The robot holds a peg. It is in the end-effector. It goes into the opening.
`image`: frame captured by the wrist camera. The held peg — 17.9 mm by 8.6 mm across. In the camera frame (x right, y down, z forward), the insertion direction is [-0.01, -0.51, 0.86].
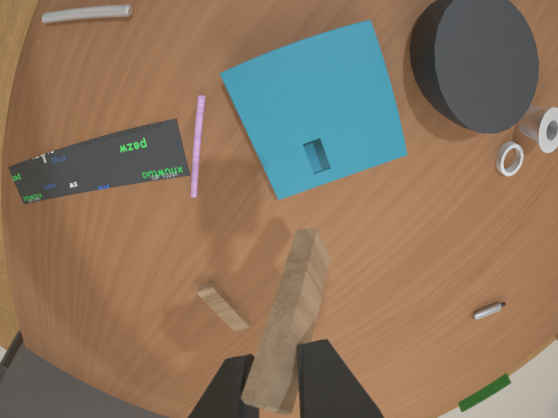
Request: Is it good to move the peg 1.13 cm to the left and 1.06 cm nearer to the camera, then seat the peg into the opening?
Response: No. That move goes the wrong way. Swing the peg's tail end 20 deg to the right and 11 deg nearer to the camera, pivoting on its tip. Move the peg 1.13 cm to the right and 1.06 cm nearer to the camera. Then guide it straight in.

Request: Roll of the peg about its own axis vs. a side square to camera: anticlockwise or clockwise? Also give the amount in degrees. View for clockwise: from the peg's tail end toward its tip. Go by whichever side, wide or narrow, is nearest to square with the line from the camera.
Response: Anticlockwise, 27 deg

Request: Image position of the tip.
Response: (314, 241)

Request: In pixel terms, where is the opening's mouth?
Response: (317, 156)

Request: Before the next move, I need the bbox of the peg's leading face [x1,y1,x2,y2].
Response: [300, 228, 327, 253]

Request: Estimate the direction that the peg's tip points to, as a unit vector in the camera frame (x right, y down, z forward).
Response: [0.27, -0.71, 0.65]

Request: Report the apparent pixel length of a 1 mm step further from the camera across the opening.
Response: 1.6

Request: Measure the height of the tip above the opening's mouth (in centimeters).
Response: 6.04 cm
